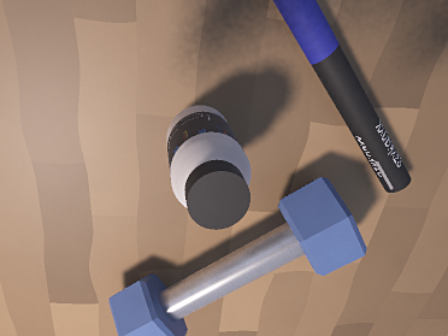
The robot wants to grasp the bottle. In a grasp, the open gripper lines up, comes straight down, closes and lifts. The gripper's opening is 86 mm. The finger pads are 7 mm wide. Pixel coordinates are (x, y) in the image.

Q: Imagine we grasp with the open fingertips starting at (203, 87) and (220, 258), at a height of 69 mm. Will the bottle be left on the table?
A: No
